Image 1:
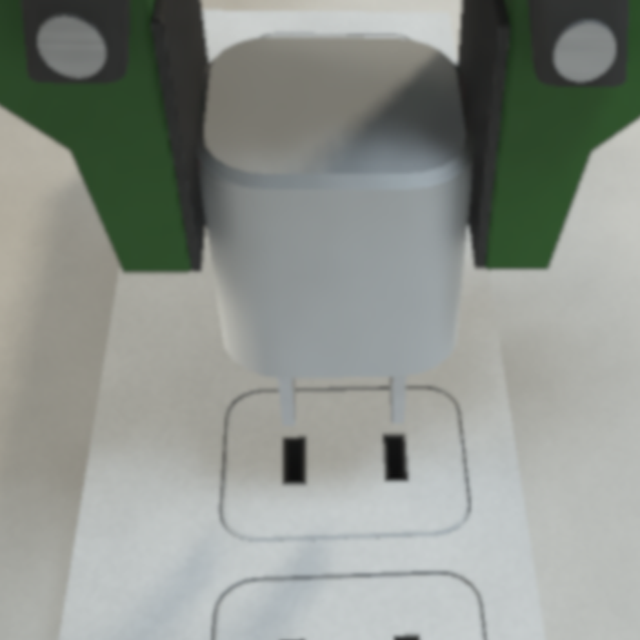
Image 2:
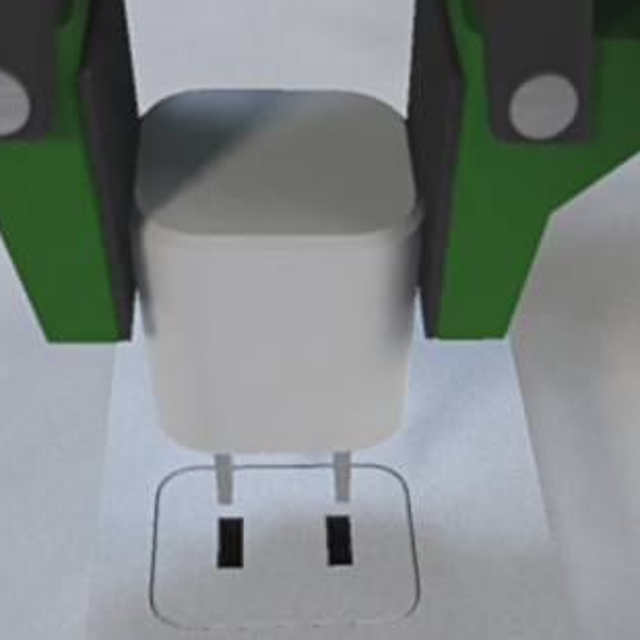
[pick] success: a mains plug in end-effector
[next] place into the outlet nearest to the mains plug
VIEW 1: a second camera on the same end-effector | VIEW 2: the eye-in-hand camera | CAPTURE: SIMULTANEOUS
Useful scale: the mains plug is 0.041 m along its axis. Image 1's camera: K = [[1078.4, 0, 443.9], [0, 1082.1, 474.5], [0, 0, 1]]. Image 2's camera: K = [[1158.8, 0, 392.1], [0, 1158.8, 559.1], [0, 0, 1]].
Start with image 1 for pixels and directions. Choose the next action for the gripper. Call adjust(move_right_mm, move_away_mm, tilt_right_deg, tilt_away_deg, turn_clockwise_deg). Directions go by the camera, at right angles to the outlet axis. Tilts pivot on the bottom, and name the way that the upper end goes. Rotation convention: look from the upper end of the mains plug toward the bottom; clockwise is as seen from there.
adjust(0.0, 0.0, 0, 0, 0)
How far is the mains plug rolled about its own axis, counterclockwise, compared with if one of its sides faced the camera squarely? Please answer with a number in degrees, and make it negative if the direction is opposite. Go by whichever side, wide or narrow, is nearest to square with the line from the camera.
0
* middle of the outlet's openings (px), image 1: (345, 458)
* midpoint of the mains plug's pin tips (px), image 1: (343, 406)
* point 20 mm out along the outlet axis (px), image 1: (341, 345)
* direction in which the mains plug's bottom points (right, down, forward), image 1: [-0.06, 0.62, 0.78]
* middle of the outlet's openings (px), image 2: (284, 541)
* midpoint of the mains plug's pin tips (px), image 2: (283, 484)
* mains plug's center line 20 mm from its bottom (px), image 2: (280, 346)
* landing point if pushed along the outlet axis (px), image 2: (284, 541)
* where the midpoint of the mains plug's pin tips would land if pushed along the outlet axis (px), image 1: (345, 459)
